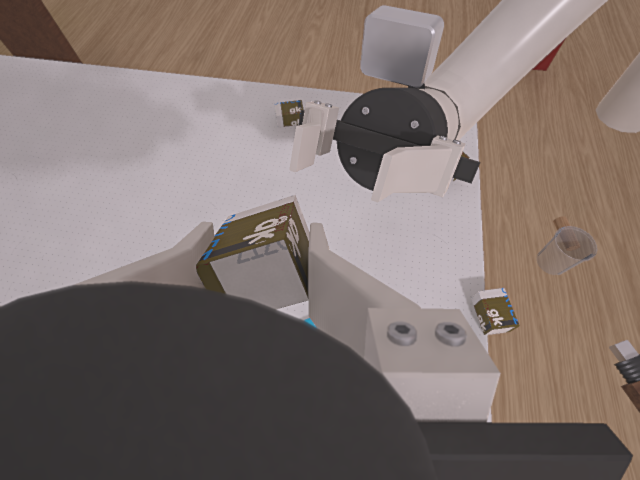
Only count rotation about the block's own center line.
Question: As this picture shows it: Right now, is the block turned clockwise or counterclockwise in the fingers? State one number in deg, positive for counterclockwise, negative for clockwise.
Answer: +19
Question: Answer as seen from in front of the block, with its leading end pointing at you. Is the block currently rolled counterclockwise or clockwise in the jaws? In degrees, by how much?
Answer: 19° clockwise
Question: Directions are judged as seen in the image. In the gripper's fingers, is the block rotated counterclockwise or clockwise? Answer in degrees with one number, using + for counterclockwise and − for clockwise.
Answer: +19
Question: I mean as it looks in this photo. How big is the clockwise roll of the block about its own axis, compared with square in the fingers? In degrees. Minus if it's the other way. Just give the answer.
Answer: -19
